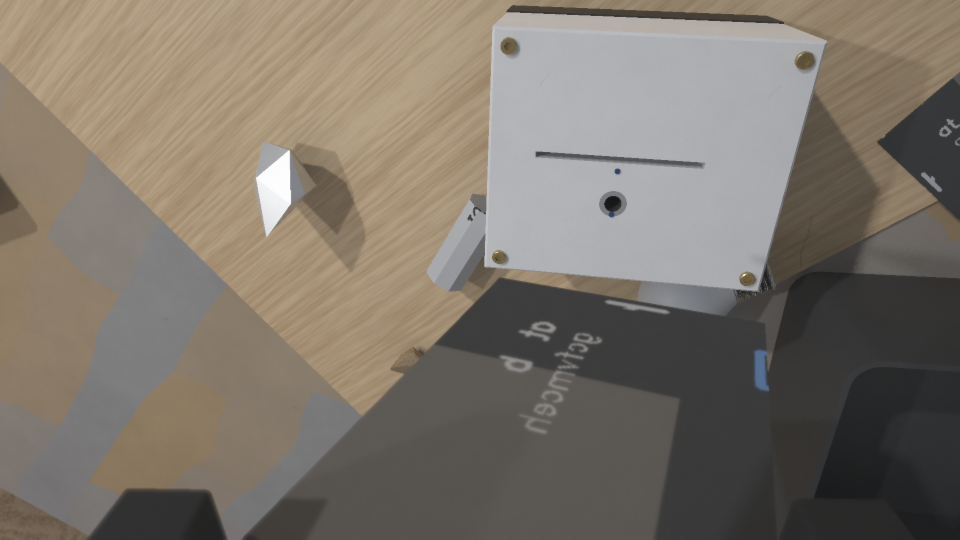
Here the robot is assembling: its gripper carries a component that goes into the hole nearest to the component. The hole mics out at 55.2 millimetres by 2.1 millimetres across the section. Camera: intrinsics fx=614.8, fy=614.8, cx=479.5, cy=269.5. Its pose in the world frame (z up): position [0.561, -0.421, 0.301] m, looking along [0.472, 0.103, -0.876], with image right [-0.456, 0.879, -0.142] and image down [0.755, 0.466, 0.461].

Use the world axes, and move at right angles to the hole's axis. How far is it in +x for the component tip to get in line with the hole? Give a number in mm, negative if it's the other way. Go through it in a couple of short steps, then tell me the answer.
Move right ≈ 4.3 mm, along [-0.66, 0.75, 0.00]
Move away from the camera ≈ -1.0 mm, along [0.75, 0.66, 0.00]
x: 4.3 × -0.66 + -1.0 × 0.75 = -3.6 mm
Answer: -3.6
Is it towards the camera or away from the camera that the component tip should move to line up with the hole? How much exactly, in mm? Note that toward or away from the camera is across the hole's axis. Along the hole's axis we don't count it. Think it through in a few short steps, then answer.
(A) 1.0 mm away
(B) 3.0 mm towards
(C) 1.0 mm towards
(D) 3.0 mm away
Leading end at (622, 300), hole at (618, 160)
Gap along the axis ≈ 89.1 mm
Pushed straight in, it lands at (606, 165)
Its miss has a component of 2.8 px away from the camera
Scale that way ≈ 2.89 px/mm
Offset = 2.8 / 2.89 = 1.0 mm
Answer: C
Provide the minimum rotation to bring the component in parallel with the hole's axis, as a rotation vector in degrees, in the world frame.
[-15, -1, 0]
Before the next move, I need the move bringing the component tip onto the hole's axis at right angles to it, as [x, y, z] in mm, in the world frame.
[-3.5, 2.6, 0.0]
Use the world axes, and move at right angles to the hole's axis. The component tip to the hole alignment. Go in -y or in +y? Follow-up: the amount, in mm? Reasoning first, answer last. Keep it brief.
Move right ≈ 4.3 mm, along [-0.66, 0.75, 0.00]
Move away from the camera ≈ -1.0 mm, along [0.75, 0.66, 0.00]
y: 4.3 × 0.75 + -1.0 × 0.66 = 2.6 mm
Answer: +y, 2.6 mm
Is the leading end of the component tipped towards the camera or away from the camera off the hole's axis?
away
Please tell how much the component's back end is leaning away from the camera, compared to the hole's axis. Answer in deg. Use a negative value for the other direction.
-9
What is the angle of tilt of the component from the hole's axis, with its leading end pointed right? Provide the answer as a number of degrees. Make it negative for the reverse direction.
+12
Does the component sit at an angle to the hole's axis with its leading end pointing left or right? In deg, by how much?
right, 12 degrees
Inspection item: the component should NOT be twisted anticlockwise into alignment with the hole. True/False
True
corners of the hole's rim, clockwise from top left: (536, 151), (704, 162), (703, 168), (536, 157)
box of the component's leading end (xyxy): [505, 277, 757, 325]
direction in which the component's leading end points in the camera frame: [0.38, -0.34, 0.86]
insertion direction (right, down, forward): [0.14, -0.46, 0.88]
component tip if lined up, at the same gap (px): (643, 293)
